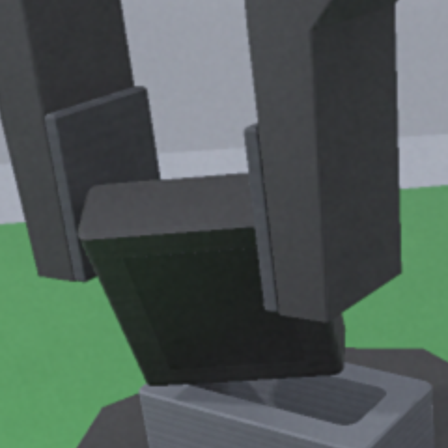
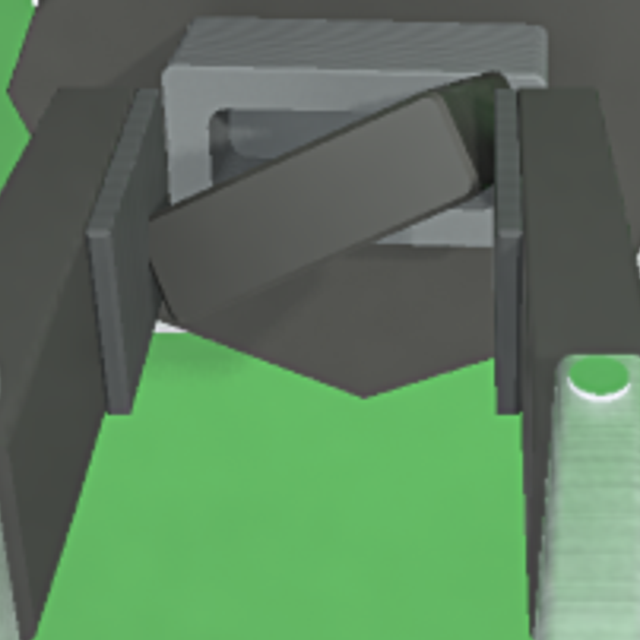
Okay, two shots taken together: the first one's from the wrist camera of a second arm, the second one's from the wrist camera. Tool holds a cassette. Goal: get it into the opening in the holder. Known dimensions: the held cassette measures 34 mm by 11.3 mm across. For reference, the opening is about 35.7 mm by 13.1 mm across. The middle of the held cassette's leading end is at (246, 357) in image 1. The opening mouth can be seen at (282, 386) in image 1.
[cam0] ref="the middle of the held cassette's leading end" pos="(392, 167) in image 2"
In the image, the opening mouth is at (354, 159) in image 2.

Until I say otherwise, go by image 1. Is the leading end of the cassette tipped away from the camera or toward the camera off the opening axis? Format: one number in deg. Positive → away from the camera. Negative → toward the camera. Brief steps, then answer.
If it were straight, the cassette would be seen about 62° from end-on
It's seen about 40° from end-on
Its back end leans 62 - 40 = 22° toward the camera, so its leading end points away from the camera
Answer: 22
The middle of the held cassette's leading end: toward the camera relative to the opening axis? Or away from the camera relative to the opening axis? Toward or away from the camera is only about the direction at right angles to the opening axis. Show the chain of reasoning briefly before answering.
Image 1: leading end at (246, 357), opening at (282, 386)
Image 2: leading end at (392, 167), opening at (354, 159)
Let g be the gap along the axis, d the offset away from image 1's camera, and s the offset to the right in image 1
s ≈ -5.5 mm
In image 1 it looks 5.7 mm out along the axis: 0.87 g + 0.5 d + 0.01 s = 5.7
In image 2 it looks 4.6 mm across the axis (right is positive): 0.8 d - 0.6 s = 4.6
Solving: g = 5.7 mm, d = 1.6 mm
Answer: away
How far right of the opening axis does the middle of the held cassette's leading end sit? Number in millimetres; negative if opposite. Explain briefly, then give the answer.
Leading end at (246, 357), opening at (282, 386)
Gap along the axis ≈ 5.6 mm
Pushed straight in, it lands at (250, 385)
Its miss has a component of 31.9 px left
Scale that way ≈ 5.84 px/mm
Offset = 31.9 / 5.84 = 5.5 mm
Answer: -5.5
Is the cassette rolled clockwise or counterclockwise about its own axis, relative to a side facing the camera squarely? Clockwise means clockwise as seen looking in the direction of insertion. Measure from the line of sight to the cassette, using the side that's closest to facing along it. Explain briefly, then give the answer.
Across its leading end, its midline runs from (153, 363) to (341, 350)
Square to the camera, that would run from (154, 388) to (337, 326)
So it's rolled about 19° clockwise
Answer: clockwise
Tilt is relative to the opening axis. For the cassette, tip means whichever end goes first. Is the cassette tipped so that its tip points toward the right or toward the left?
Its tip points toward the right.
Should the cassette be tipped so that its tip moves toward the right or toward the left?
Its tip should move toward the left.
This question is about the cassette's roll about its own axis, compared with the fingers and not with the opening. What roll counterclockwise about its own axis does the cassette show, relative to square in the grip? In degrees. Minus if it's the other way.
24
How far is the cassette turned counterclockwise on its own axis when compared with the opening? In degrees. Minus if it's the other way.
27
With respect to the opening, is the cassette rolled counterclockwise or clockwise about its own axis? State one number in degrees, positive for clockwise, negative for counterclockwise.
-27
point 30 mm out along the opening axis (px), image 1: (263, 223)
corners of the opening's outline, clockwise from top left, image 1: (177, 382), (222, 349), (392, 390), (351, 428)
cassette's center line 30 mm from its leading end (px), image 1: (204, 234)
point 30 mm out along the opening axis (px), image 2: (320, 293)
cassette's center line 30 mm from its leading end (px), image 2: (322, 200)
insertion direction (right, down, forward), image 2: [0.06, -0.36, 0.93]
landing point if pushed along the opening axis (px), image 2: (397, 145)
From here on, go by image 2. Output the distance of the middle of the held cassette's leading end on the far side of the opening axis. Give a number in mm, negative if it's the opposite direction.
-3.3
